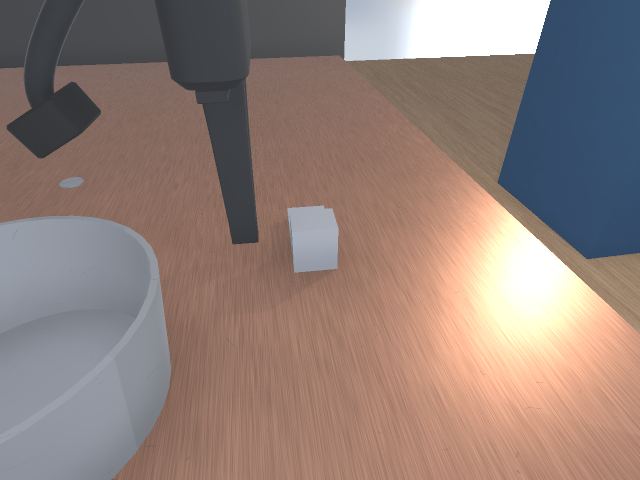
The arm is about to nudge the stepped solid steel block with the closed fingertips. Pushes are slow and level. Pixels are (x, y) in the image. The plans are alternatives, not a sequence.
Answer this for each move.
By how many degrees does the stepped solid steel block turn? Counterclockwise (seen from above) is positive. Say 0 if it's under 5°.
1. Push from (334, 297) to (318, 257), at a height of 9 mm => 0
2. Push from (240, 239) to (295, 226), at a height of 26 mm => 0
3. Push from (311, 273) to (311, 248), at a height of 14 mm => 0
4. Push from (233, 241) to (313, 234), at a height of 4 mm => -41
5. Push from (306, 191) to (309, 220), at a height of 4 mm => 0
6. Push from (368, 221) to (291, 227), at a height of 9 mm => 55
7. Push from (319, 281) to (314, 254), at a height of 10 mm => 0
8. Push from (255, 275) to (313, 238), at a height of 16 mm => 28
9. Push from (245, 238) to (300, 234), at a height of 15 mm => 0
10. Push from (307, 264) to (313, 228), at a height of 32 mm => 0
